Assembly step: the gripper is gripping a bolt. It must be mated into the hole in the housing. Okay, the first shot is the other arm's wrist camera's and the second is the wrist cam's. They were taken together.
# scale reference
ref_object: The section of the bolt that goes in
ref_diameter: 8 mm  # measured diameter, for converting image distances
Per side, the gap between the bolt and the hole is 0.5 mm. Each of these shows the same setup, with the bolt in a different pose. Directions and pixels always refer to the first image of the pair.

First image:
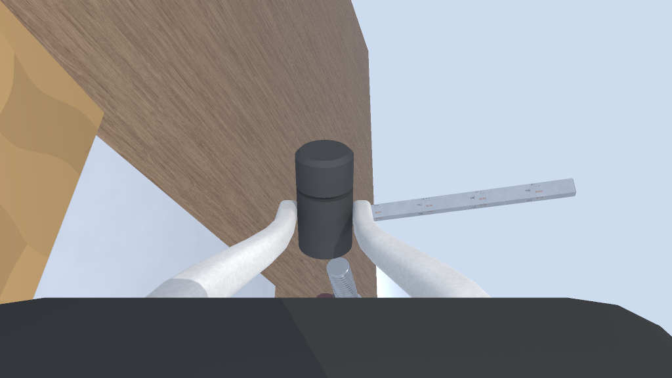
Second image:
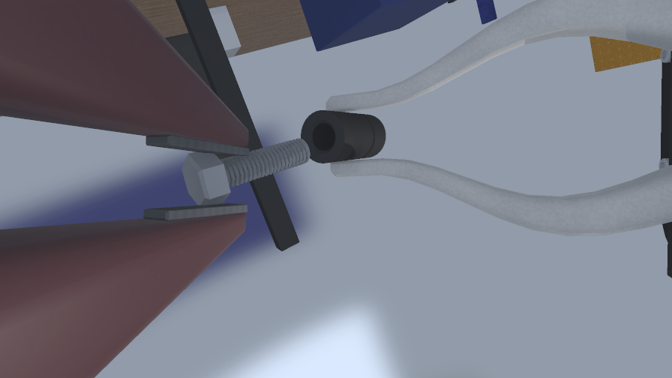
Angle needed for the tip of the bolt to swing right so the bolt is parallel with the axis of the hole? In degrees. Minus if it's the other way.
10
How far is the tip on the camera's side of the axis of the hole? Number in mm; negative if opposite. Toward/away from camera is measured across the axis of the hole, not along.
-1
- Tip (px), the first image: [337, 266]

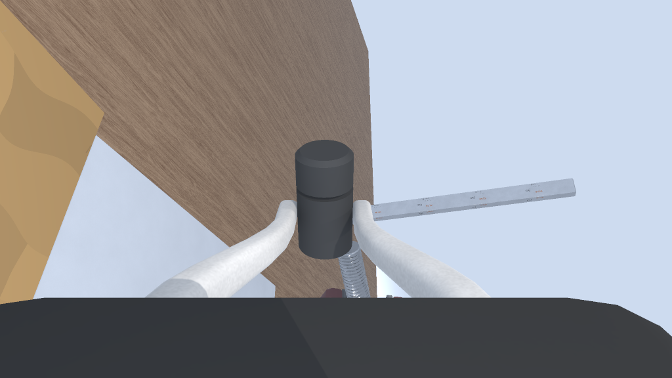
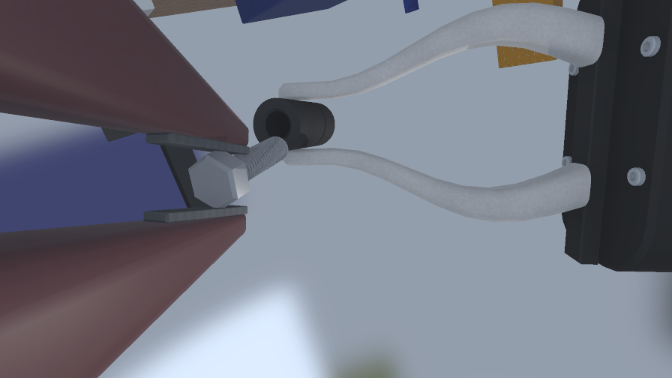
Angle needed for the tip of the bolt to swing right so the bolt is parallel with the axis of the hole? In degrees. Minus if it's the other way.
11
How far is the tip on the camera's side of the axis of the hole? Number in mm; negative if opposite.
1
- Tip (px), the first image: [347, 247]

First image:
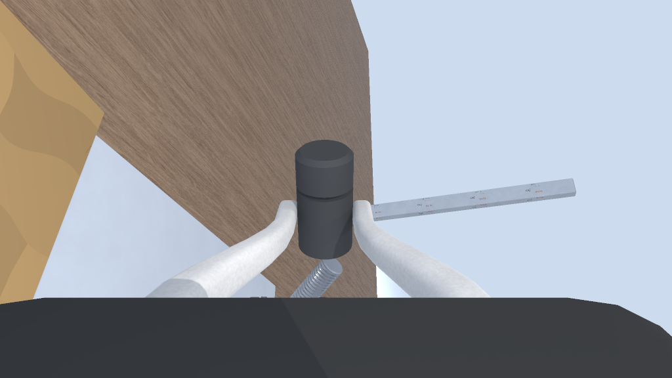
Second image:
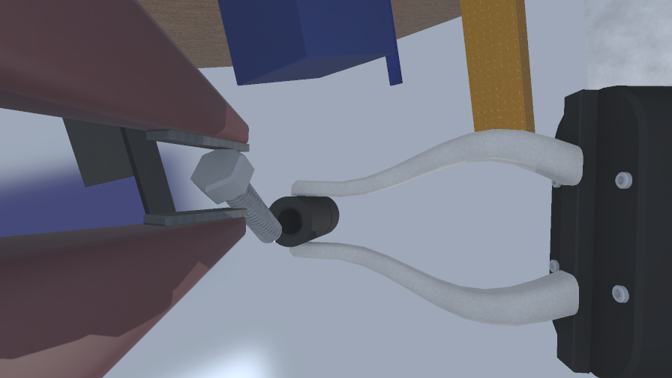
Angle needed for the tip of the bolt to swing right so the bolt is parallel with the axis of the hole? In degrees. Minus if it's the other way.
-35
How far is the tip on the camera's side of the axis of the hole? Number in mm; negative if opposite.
-2
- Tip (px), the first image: [333, 264]

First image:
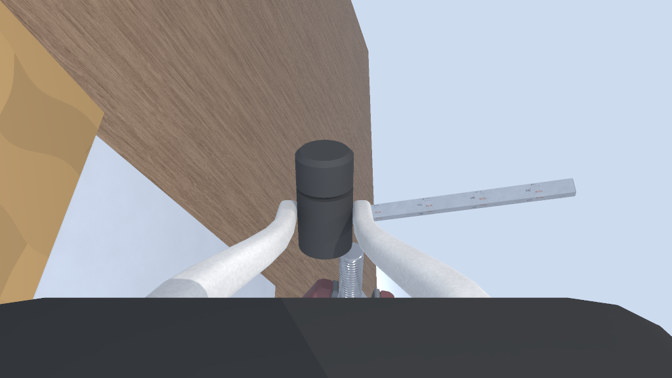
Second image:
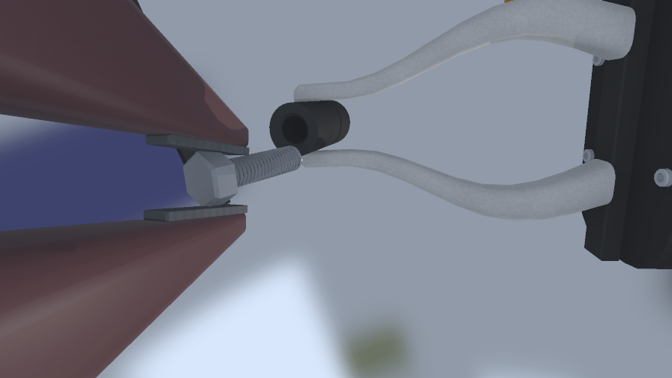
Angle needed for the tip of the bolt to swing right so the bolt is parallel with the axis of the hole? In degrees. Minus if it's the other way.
0
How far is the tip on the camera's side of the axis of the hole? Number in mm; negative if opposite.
0
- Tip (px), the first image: [351, 250]
